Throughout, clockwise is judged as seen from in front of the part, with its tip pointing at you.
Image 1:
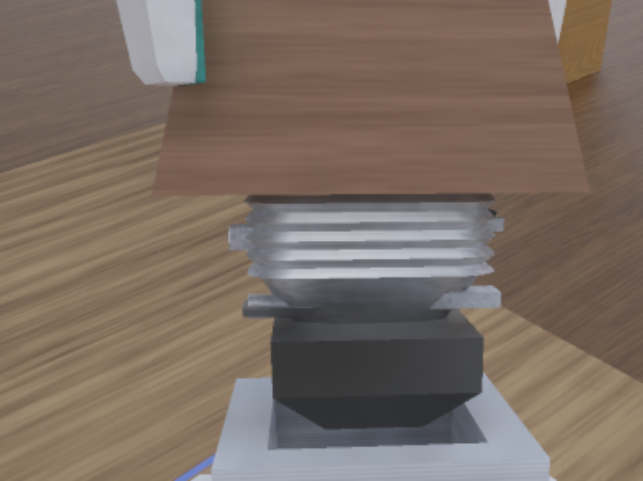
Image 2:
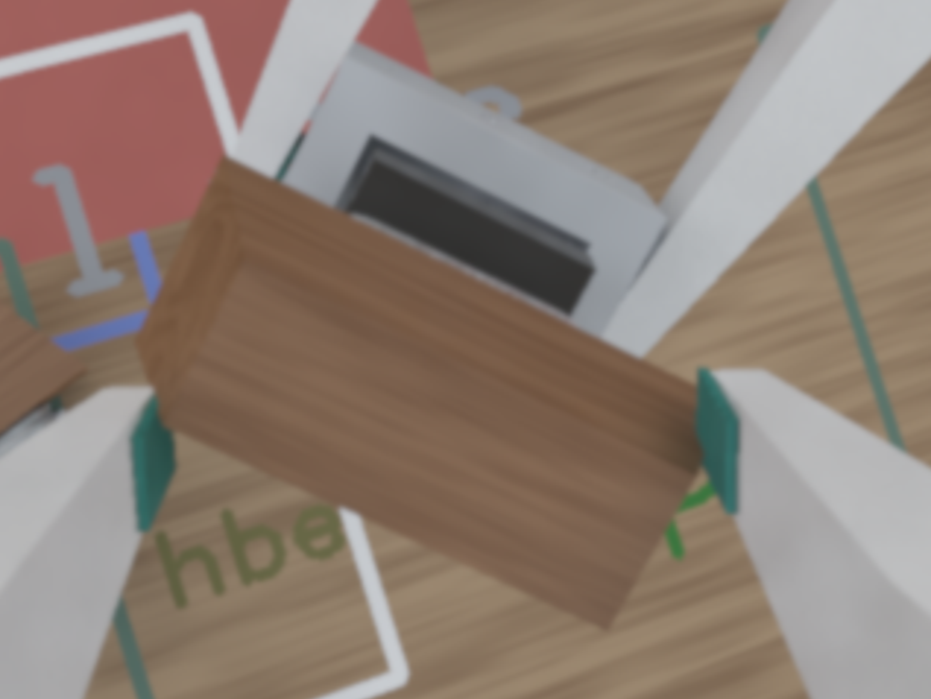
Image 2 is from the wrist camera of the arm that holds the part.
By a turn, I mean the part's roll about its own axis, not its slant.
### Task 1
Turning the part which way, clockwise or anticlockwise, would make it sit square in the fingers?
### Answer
Clockwise
